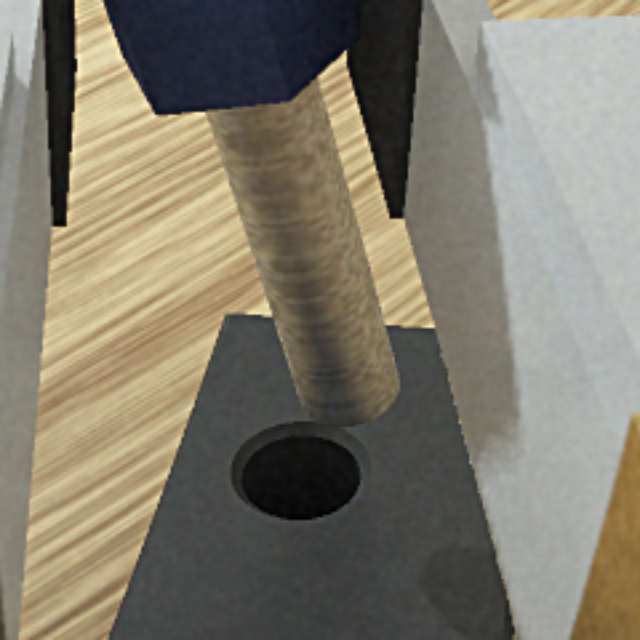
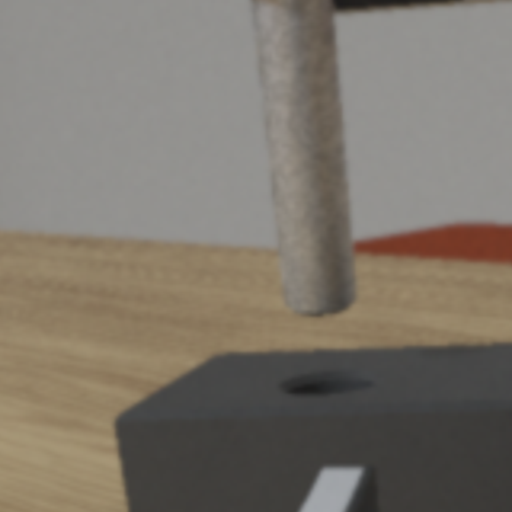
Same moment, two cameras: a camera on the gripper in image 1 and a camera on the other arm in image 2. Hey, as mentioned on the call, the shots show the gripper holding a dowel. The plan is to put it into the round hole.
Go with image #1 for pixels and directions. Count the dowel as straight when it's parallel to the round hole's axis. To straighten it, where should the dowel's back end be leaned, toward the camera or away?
It should be leaned away from the camera.

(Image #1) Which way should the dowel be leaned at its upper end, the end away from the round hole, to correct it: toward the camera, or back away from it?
Back away from it

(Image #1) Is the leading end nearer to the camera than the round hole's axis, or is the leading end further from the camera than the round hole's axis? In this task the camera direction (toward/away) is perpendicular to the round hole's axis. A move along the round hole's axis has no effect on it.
further
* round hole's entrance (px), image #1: [301, 469]
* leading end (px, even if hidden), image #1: [351, 396]
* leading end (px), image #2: [321, 305]
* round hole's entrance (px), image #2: [330, 382]
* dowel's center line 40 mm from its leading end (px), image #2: [296, 42]
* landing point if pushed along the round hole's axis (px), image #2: [329, 374]
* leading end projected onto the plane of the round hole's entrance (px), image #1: [351, 463]

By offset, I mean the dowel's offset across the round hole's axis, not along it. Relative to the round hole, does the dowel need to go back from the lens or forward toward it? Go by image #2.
Forward toward the lens, 6.0 mm.

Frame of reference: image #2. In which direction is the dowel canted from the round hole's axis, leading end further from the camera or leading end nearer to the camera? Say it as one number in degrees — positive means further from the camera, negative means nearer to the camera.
+12

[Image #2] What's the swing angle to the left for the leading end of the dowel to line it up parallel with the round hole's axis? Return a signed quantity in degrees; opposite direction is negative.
-1
